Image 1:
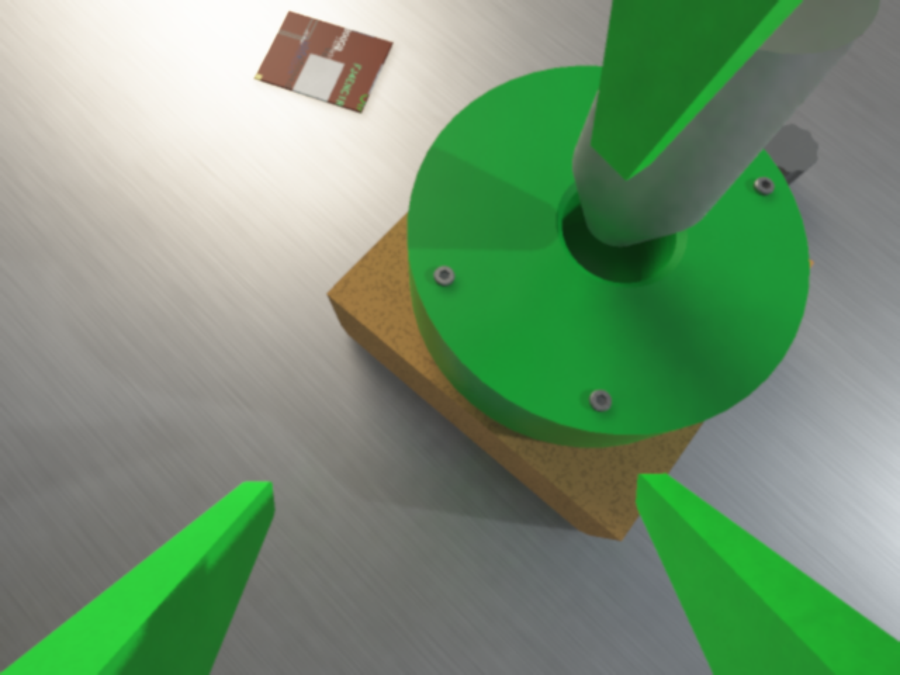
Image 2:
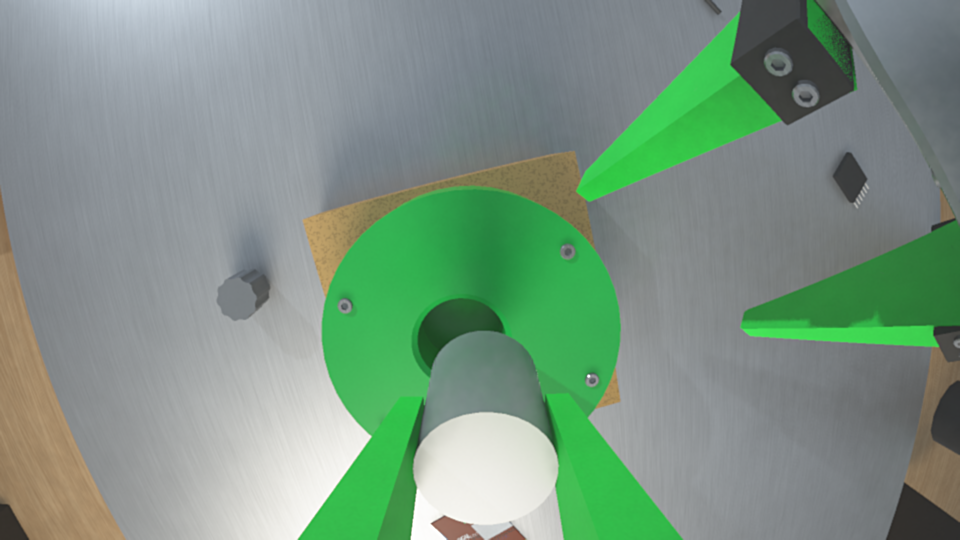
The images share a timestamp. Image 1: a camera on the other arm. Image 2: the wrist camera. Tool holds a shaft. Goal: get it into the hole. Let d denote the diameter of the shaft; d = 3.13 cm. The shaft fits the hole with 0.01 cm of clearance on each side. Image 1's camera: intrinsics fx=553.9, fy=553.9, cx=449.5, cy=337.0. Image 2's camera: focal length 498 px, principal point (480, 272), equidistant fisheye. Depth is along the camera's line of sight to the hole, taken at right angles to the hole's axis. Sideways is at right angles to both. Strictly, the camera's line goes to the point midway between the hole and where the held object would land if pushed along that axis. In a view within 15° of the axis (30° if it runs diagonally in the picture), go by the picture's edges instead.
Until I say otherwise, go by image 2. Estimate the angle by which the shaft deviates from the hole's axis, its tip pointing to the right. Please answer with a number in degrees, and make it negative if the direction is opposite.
2

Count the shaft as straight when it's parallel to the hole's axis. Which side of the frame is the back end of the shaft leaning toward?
Left

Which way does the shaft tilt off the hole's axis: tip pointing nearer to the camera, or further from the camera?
Nearer

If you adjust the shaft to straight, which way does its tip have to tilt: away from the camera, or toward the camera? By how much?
Away from the camera, 3 degrees
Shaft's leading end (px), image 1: (615, 219)
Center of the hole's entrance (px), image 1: (621, 225)
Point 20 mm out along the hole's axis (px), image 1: (651, 184)
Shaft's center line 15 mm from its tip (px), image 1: (638, 182)
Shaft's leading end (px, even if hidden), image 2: (483, 353)
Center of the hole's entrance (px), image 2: (461, 343)
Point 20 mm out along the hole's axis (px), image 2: (462, 365)
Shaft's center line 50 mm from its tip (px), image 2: (485, 439)
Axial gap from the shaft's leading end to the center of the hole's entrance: 10.8 mm
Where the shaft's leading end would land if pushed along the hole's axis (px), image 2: (481, 342)
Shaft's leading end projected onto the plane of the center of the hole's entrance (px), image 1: (602, 239)

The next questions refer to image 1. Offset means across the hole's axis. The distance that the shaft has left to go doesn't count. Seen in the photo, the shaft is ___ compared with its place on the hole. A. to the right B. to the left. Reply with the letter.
B

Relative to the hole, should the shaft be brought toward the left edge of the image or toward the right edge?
It should be brought toward the right edge.
